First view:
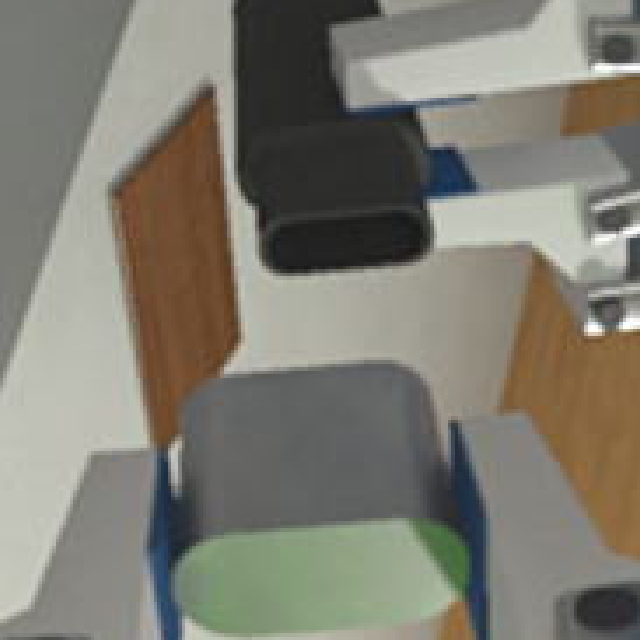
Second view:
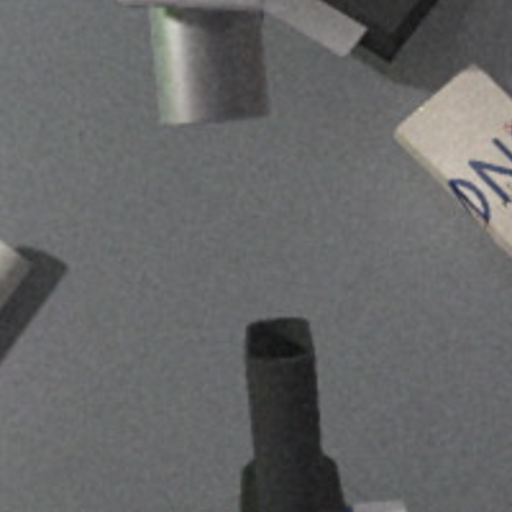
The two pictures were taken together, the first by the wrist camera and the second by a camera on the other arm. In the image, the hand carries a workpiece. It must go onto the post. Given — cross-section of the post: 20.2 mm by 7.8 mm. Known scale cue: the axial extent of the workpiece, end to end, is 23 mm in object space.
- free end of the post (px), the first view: [346, 242]
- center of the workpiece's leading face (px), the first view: [307, 416]
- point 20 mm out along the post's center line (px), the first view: [363, 338]
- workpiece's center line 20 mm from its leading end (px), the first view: [319, 554]
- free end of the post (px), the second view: [278, 338]
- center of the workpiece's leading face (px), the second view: [218, 120]
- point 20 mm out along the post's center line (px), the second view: [263, 165]
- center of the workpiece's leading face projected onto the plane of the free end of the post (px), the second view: [237, 328]
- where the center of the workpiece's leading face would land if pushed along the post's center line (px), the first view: [295, 284]
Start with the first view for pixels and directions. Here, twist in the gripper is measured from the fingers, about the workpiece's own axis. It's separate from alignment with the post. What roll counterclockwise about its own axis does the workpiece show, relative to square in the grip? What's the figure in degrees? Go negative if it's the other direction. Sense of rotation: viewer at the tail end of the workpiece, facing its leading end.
0
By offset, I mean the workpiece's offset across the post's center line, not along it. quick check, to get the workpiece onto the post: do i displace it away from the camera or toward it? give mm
toward the camera, 4.6 mm
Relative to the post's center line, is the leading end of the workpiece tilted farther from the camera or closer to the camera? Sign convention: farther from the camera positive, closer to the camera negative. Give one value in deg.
0
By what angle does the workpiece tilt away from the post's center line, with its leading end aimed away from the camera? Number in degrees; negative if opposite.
0
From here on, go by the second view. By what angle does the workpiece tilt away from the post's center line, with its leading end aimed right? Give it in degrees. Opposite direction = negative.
0
